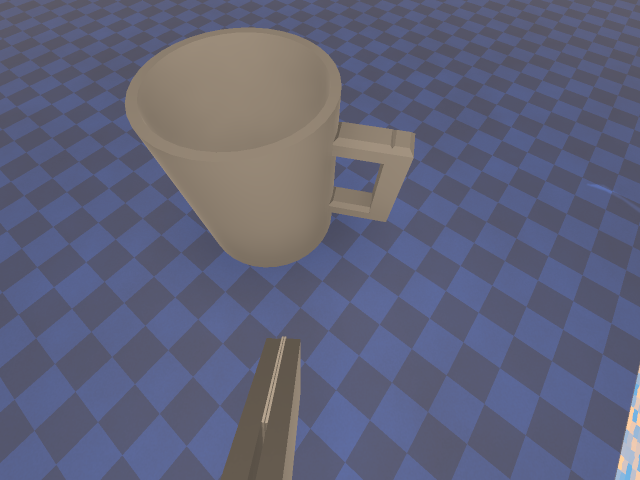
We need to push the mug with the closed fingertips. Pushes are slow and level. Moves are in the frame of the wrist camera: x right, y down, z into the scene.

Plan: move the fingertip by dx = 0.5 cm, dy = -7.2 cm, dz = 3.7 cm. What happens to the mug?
It slides, and turns counterclockwise by about 20° (seen from above).
